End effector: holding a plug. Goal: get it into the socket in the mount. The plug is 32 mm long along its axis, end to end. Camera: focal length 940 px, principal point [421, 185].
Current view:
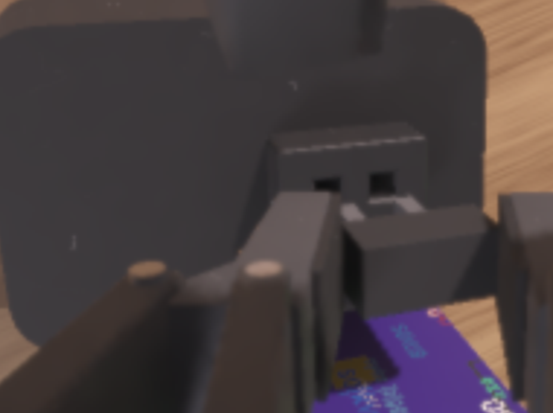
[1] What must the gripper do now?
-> It's lined up and straight, so slide it straight in.
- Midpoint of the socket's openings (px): [356, 189]
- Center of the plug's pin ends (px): [373, 210]
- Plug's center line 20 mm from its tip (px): [409, 247]
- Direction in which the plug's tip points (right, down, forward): [-0.36, -0.31, 0.88]
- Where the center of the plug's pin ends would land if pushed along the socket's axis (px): [355, 189]
